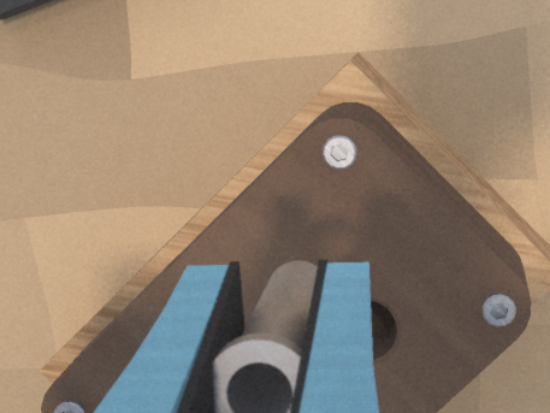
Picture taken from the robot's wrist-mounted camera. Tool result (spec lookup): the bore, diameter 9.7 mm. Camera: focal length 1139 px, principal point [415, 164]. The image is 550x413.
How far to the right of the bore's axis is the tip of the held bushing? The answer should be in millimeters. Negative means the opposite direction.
-10.0

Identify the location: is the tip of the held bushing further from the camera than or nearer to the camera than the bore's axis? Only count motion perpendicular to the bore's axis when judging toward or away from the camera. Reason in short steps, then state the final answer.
Tip at [299, 291], bore at [365, 331]
Gap along the axis ≈ 34.9 mm
Pushed straight in, it lands at [330, 221]
Its miss has a component of 94.7 px nearer to the camera
Scale that way ≈ 6.38 px/mm
Offset = 94.7 / 6.38 = 14.8 mm
Answer: nearer

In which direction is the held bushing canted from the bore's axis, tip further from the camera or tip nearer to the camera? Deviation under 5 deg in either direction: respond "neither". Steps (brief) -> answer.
If it were straight, the held bushing would be seen about 19° from end-on
It's seen about 17° from end-on
Its rear end leans 19 - 17 = 2° nearer to the camera, so its tip points further from the camera
Answer: neither
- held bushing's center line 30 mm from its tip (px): [264, 381]
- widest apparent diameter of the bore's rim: 63 px
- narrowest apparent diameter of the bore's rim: 60 px
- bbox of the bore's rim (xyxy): [333, 301, 396, 361]
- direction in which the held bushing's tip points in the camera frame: [0.01, -0.17, 0.99]
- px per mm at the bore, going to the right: 6.6
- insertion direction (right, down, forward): [0.03, -0.19, 0.98]
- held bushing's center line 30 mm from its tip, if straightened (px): [256, 387]
